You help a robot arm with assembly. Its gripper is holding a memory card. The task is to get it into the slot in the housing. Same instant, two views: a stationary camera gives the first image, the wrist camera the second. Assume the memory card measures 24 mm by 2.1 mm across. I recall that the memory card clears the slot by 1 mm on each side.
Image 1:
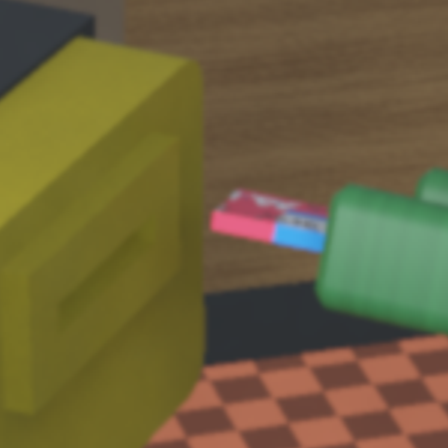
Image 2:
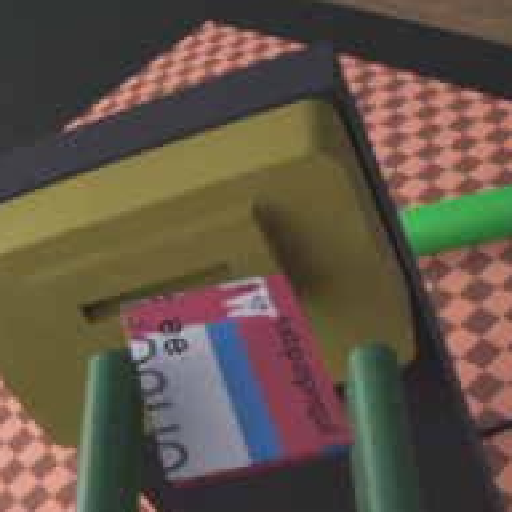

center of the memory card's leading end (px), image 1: (224, 208)
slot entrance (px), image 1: (108, 272)
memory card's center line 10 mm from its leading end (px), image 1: (307, 225)
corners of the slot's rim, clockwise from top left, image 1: (57, 304), (155, 211), (155, 242), (58, 336)
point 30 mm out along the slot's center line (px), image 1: (344, 323)
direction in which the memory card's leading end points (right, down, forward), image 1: [-0.98, -0.20, -0.01]
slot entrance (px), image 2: (156, 294)
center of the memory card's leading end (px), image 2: (203, 292)
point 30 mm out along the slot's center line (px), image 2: (137, 440)
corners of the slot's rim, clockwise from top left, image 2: (78, 307), (227, 261), (237, 280), (90, 324)
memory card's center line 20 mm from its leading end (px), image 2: (238, 394)
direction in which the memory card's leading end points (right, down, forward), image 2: [-0.29, -0.71, 0.65]
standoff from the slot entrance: 10 mm
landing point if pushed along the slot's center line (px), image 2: (207, 249)
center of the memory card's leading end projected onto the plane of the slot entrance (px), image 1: (148, 192)

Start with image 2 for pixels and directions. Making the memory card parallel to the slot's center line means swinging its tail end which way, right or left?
left

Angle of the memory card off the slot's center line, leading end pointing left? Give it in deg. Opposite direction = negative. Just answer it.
16

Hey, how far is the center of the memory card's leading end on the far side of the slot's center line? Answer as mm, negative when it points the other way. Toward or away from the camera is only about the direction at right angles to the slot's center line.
-10

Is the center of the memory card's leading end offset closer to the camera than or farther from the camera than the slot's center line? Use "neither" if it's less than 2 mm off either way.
closer

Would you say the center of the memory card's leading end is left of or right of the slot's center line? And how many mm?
7 mm right

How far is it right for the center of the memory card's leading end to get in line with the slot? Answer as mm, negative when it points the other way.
-7

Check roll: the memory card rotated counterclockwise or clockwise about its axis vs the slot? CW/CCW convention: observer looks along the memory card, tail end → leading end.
clockwise

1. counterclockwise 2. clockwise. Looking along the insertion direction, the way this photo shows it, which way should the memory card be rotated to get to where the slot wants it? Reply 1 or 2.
1

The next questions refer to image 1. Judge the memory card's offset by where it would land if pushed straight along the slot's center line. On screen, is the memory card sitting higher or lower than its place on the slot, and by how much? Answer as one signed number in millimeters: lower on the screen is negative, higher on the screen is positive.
+10 mm

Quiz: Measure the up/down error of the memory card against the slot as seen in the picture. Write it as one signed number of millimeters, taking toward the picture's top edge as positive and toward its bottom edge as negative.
+10 mm

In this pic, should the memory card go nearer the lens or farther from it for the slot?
Nearer

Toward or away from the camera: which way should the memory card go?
Toward the camera
